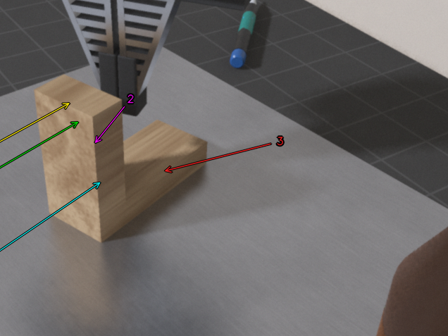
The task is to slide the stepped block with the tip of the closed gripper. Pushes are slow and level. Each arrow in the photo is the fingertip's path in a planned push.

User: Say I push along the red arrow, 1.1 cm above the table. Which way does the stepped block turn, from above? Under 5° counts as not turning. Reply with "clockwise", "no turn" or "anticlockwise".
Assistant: anticlockwise
